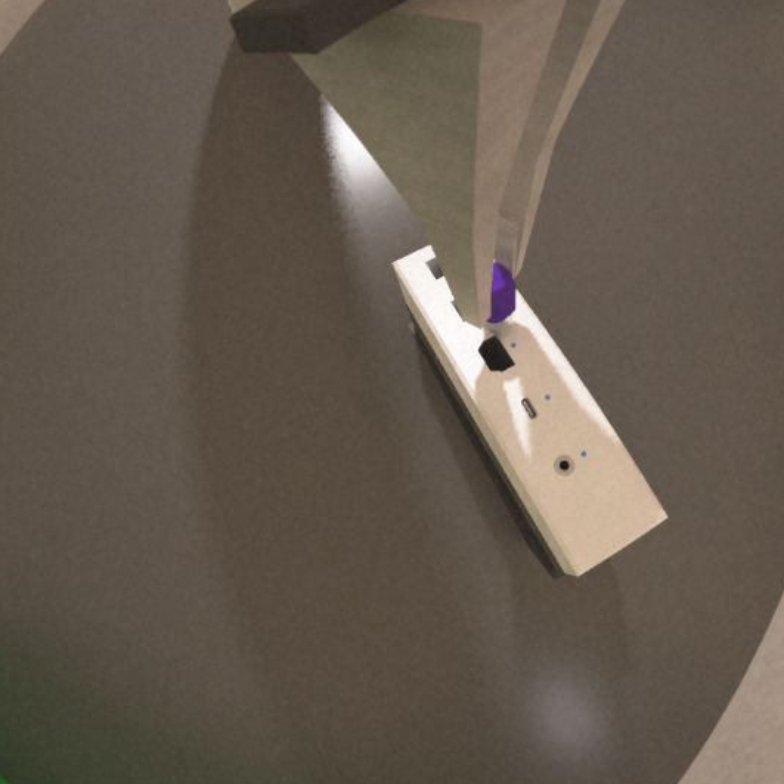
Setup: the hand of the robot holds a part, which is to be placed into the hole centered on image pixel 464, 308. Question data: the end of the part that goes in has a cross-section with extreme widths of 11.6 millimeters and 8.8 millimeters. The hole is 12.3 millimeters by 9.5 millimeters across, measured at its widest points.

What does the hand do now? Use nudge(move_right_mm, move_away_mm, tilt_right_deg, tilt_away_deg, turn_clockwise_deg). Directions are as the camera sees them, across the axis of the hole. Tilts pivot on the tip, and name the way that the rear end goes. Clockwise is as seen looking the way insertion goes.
nudge(-12.7, 11.7, 1, -3, 13)

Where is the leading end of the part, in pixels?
[497, 328]

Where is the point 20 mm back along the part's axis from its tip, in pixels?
[494, 299]

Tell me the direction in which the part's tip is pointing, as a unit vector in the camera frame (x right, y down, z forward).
[0.06, 0.33, 0.94]

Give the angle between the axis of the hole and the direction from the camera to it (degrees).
33

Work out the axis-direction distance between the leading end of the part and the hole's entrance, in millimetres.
0.5

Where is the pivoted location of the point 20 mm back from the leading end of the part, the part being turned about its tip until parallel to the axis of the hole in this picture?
[496, 301]

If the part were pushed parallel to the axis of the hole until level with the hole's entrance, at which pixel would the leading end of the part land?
[497, 328]
